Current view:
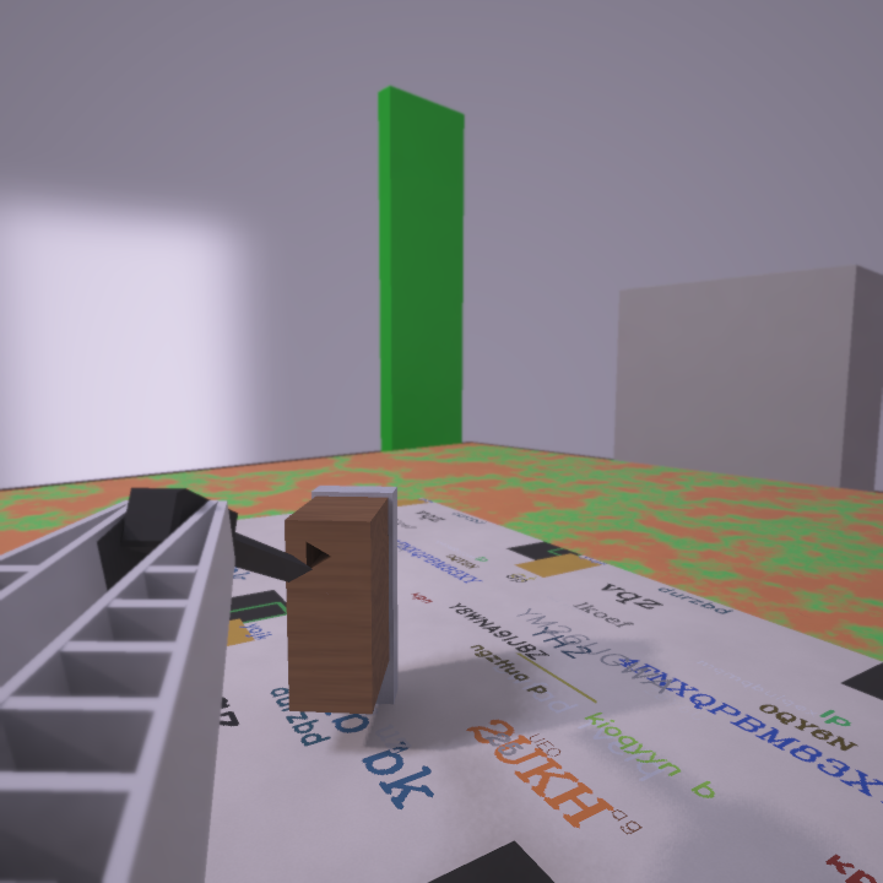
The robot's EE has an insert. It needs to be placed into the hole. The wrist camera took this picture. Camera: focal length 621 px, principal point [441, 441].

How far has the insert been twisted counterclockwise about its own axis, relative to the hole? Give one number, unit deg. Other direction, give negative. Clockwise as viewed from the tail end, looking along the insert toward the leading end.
0
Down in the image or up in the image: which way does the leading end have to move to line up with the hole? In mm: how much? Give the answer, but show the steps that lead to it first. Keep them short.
Leading end at [298, 568], hole at [314, 556]
Gap along the axis ≈ 13.5 mm
Pushed straight in, it lands at [310, 555]
Its miss has a component of 0.6 px up in the image
Scale that way ≈ 3.03 px/mm
Offset = 0.6 / 3.03 = 0.2 mm
So: down, 0.2 mm
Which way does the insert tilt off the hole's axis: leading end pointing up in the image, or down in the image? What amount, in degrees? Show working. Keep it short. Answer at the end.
Leading end at [298, 568]
50 mm back along its center line: [221, 541]
If it were straight, that would be at [232, 640]
The difference has a component of 91.1 px up in the image
At about 4.35 px/mm, that's 91.1 / 4.35 = 20.9 mm
Its tail end leans asin(20.9 / 50) = 25° that way, so its leading end points down in the image
So: down, 25°
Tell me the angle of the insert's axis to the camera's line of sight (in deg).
21°
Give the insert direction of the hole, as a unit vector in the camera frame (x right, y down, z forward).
[0.06, -0.11, 0.99]
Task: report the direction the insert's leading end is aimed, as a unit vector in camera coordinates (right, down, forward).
[0.13, 0.32, 0.94]
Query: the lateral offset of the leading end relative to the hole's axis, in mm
1.4 mm
